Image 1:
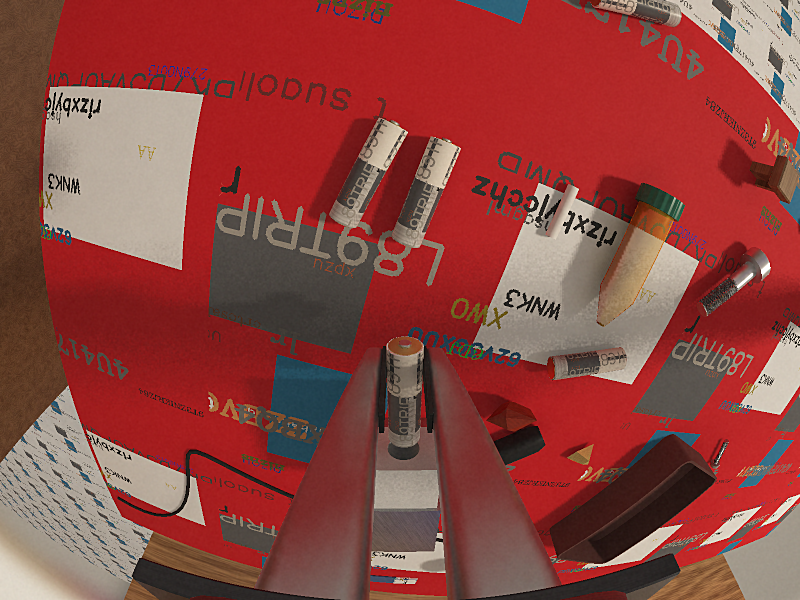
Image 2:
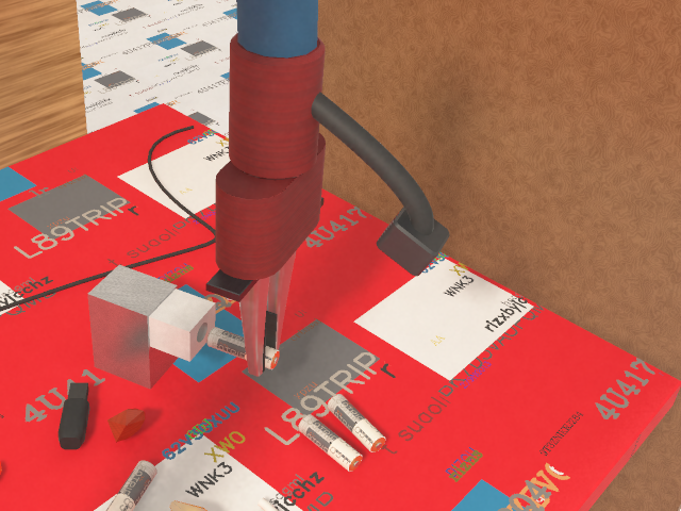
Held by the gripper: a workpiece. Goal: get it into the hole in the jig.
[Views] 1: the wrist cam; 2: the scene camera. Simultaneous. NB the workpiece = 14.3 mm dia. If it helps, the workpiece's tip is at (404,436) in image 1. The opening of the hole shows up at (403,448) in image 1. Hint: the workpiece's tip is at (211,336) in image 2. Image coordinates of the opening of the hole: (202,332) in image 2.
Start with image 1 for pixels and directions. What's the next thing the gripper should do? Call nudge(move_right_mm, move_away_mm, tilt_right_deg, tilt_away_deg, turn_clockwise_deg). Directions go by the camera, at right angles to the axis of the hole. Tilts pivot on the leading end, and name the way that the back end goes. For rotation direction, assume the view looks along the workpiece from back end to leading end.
nudge(-0.2, -0.2, 0, 0, 0)
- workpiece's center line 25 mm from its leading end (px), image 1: (404,395)
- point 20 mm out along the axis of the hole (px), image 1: (403,418)
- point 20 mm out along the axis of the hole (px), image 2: (227,341)
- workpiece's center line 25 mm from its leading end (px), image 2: (243,348)
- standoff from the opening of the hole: 8 mm
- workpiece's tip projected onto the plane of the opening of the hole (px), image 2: (202,332)
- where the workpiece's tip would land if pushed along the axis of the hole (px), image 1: (404,447)
